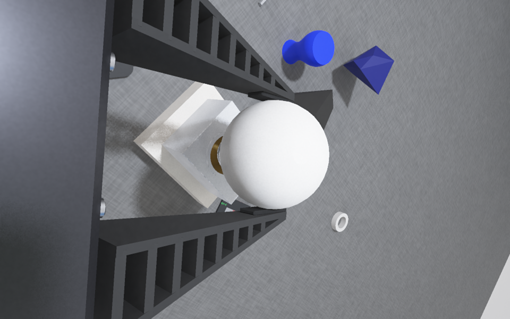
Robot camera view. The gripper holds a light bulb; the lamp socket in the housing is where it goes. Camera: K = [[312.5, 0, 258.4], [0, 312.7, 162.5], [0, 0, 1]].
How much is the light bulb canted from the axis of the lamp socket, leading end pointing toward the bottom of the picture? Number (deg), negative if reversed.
5

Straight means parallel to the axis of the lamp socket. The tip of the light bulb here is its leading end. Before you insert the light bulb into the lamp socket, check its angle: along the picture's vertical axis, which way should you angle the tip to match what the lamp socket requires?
Up

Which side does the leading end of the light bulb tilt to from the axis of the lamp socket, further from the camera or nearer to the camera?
Further

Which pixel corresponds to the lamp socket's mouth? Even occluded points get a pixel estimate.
(228,154)

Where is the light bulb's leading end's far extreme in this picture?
(252,159)

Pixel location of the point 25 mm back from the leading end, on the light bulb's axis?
(249,154)

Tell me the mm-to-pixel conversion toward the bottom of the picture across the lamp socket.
1.5

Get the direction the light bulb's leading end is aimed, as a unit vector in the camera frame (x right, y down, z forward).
[-0.38, -0.03, 0.92]

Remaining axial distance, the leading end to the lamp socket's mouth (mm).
7.3 mm

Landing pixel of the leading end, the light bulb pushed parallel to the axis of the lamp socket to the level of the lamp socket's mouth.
(229,152)
